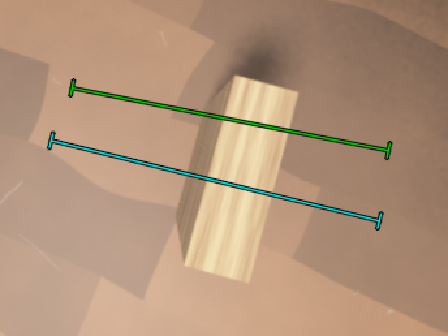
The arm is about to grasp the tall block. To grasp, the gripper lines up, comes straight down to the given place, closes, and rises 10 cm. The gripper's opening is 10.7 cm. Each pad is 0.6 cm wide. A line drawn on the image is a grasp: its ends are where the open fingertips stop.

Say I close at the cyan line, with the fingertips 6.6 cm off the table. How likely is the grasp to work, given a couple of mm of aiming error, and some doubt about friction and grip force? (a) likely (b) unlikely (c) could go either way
a
